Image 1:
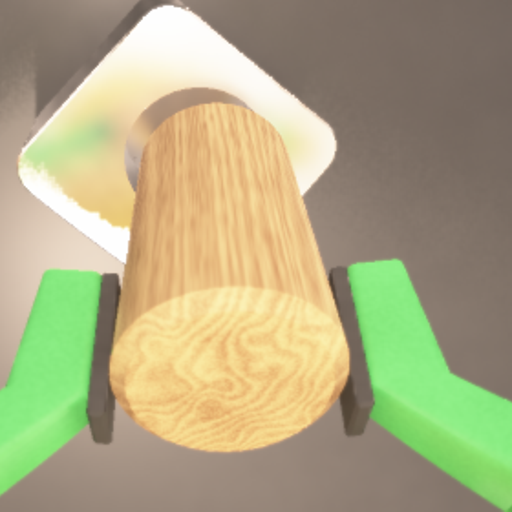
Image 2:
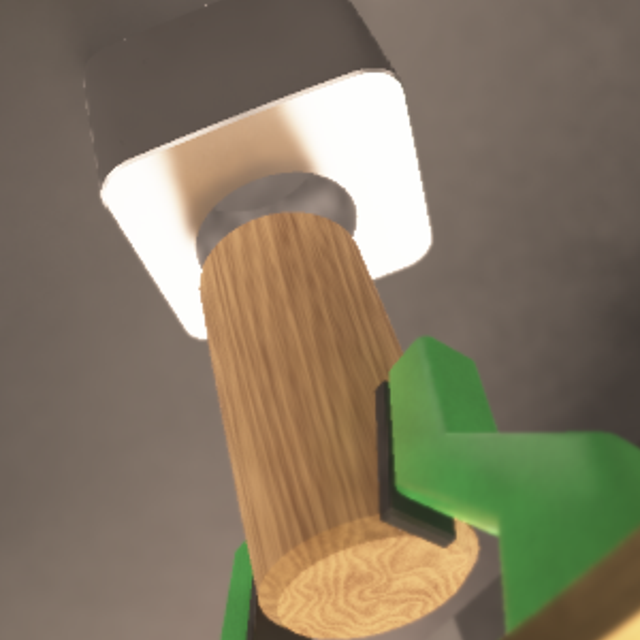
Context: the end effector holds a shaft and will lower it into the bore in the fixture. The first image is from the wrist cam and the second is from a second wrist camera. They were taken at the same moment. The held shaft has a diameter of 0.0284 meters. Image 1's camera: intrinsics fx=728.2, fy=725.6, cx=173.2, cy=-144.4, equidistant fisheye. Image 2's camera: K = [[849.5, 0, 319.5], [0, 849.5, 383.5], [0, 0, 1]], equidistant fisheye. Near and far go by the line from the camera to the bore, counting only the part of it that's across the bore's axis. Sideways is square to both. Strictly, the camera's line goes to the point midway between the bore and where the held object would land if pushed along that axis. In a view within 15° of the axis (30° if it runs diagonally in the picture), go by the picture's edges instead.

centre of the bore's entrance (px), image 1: (197, 157)
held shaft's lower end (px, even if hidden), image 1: (214, 166)
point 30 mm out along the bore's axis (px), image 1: (217, 208)
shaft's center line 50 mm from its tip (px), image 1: (226, 325)
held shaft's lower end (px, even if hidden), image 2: (280, 273)
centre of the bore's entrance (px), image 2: (277, 236)
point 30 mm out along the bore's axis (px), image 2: (327, 372)
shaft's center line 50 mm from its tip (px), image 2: (350, 511)
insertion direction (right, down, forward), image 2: [-0.29, -0.80, 0.53]
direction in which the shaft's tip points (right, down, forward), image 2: [-0.22, -0.71, 0.67]
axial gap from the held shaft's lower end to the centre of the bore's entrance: 7 mm
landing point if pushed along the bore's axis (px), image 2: (270, 246)
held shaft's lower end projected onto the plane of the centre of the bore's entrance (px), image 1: (210, 156)
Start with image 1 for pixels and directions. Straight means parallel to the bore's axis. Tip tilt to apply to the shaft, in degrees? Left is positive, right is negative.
+8°
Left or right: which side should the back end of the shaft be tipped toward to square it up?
Right
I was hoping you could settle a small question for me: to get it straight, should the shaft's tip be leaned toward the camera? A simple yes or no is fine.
No
